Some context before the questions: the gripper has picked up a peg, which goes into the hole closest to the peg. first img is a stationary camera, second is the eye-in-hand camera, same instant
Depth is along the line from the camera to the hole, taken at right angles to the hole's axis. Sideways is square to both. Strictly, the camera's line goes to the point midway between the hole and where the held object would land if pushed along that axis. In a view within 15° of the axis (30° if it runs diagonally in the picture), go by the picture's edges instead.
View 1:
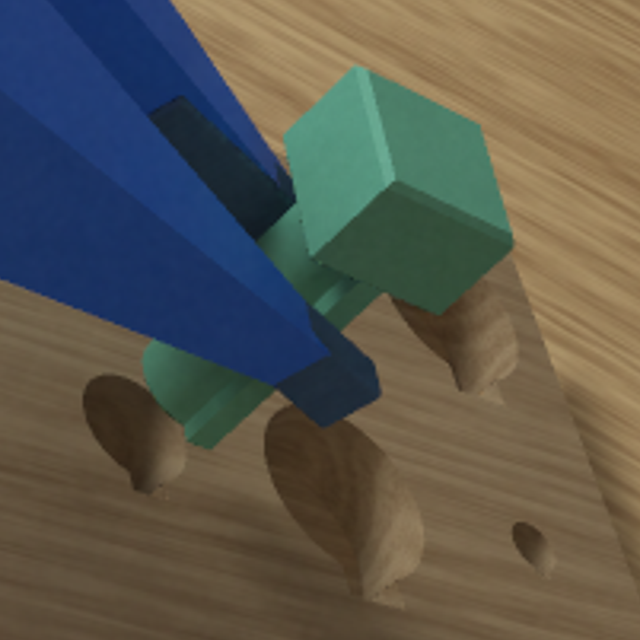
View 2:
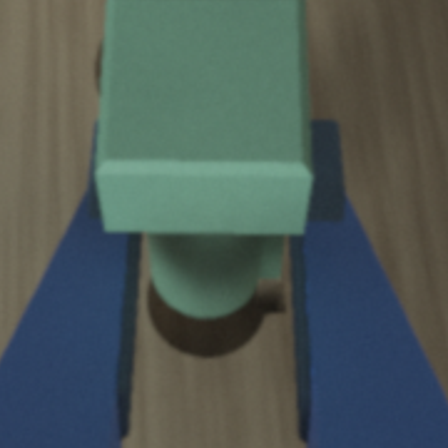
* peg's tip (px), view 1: [183, 390]
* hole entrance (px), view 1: [134, 427]
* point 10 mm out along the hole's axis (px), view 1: [180, 384]
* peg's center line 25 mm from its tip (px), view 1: [302, 279]
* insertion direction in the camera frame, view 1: [-0.61, 0.63, 0.48]
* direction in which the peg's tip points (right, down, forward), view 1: [-0.61, 0.63, 0.48]
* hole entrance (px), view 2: [206, 298]
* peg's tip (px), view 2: [206, 266]
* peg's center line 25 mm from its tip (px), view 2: [205, 188]
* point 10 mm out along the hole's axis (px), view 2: [206, 272]
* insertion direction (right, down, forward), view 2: [0.02, 0.54, 0.84]
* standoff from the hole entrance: 9 mm
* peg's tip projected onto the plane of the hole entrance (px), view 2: [206, 290]
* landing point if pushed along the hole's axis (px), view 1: [141, 429]
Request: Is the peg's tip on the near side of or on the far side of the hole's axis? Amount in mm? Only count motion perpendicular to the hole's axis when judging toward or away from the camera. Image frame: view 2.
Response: 1 mm to the far side
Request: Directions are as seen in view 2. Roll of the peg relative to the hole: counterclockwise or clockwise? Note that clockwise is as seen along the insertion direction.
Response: clockwise
